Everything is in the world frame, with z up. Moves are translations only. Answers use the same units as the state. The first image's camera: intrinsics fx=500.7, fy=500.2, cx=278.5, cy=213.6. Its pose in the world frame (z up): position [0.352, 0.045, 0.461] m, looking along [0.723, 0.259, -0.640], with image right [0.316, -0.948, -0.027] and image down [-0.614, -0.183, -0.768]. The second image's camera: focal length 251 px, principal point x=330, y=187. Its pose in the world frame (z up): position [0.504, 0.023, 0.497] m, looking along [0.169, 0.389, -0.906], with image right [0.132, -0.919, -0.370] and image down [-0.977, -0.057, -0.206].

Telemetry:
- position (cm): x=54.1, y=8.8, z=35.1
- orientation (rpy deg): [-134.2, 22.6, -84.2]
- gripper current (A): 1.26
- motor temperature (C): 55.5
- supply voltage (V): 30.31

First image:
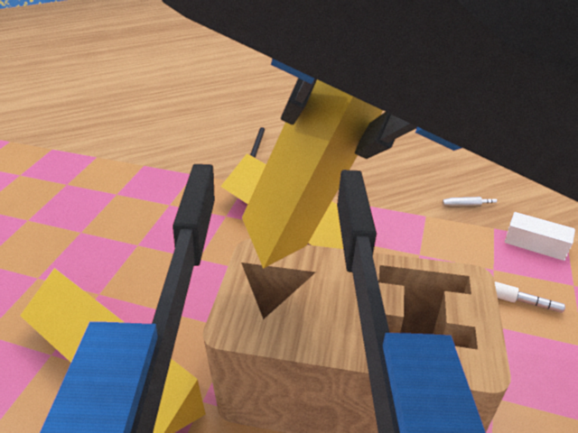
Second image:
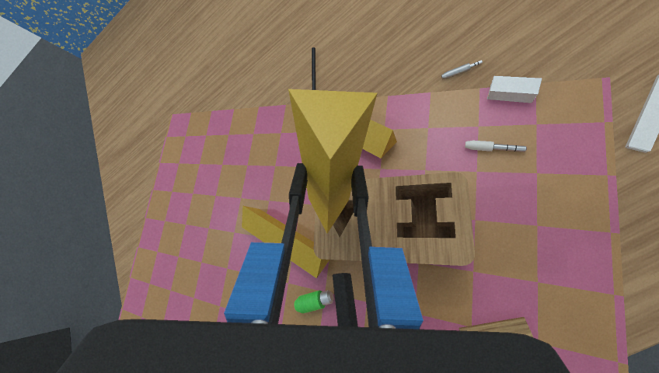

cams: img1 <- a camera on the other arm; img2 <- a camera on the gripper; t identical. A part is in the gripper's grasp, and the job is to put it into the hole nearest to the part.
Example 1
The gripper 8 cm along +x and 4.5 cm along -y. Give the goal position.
x=62.1, y=4.3, z=35.1

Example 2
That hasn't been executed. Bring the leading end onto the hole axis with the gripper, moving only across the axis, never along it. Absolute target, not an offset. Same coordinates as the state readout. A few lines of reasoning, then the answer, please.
Now at x=54.1, y=8.8, z=35.1
Move by x=0.2, y=0.0, z=0.0
x: 54.1 + 0.2 = 54.3
y: 8.8 + 0.0 = 8.8
z: 35.1 + 0.0 = 35.1
Final answer: x=54.3, y=8.8, z=35.1
